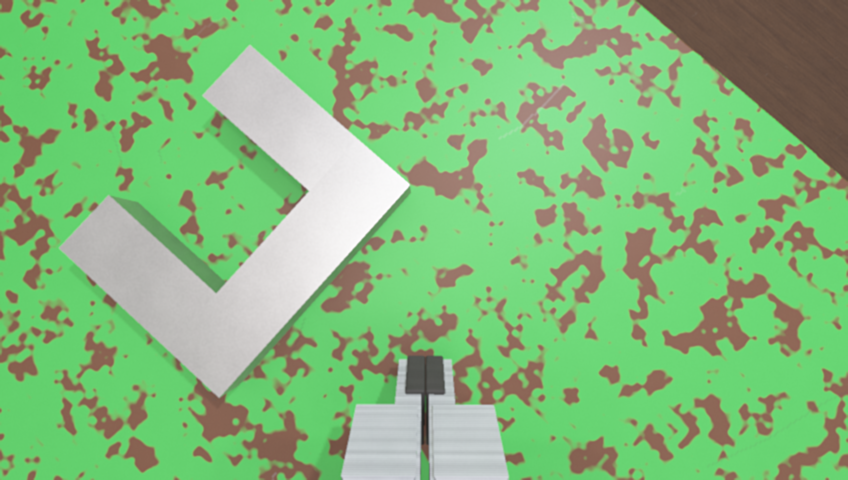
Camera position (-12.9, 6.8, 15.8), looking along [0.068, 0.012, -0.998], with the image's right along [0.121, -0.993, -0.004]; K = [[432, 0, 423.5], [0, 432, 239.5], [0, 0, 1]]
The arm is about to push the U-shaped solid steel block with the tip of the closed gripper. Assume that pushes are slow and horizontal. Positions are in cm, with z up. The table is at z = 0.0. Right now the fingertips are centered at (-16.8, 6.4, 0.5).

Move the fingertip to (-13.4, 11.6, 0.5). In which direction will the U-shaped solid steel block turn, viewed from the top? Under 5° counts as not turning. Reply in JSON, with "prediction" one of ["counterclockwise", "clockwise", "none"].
{"prediction": "none"}

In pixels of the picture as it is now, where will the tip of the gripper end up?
(289, 266)

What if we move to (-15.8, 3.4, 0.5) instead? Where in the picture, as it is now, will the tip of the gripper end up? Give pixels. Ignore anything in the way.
(512, 362)

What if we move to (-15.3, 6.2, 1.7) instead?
(434, 345)
